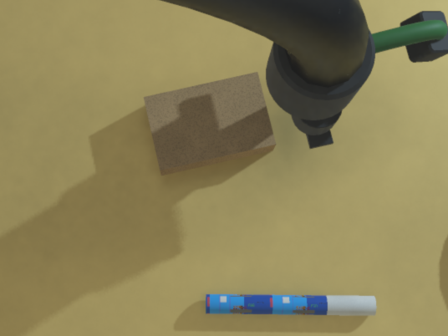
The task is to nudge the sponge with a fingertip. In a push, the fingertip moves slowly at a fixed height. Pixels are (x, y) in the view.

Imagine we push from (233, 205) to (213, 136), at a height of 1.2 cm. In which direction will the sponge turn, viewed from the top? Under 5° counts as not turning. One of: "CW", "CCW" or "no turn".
no turn
